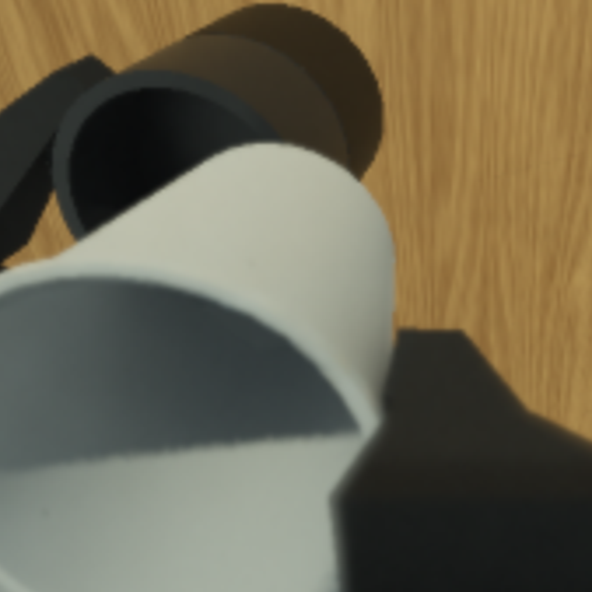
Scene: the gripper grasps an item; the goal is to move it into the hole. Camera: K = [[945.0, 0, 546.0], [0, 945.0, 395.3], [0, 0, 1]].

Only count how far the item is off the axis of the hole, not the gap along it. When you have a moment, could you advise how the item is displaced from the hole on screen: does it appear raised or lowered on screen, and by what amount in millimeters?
Lowered, 4.0 mm

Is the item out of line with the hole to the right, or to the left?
right

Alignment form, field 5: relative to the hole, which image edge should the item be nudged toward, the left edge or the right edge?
Left edge

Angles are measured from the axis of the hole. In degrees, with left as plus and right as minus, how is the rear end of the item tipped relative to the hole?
-5°

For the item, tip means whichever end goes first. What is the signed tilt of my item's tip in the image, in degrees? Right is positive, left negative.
-5°
